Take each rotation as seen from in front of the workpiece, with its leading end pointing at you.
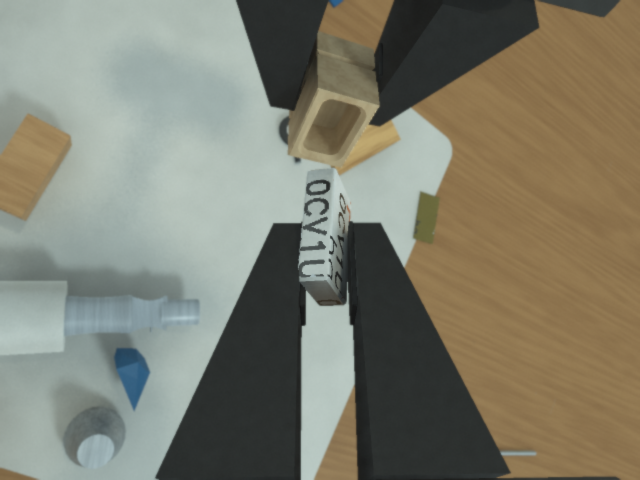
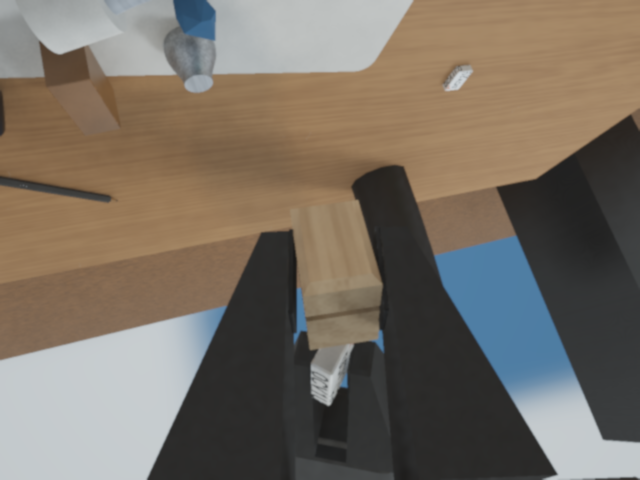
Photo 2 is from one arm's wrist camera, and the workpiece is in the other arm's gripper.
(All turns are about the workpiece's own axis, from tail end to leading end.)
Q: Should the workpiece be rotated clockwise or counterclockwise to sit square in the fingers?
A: Counterclockwise
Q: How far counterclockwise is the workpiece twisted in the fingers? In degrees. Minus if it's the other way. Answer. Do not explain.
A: -17
